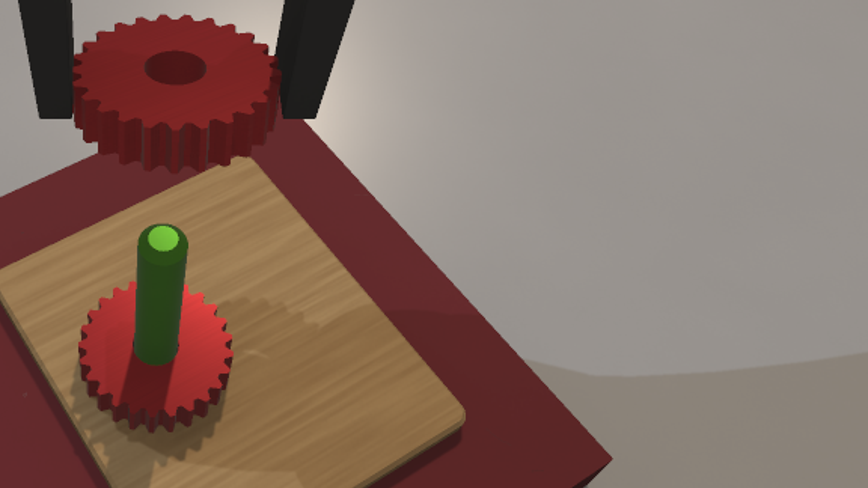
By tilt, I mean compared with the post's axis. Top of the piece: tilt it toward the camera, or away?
Toward
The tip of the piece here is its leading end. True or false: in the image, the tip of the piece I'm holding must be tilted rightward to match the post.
False
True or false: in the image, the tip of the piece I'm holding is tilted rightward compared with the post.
True
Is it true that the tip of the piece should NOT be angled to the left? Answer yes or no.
no
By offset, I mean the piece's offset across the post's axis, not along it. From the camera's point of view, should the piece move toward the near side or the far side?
Toward the near side.
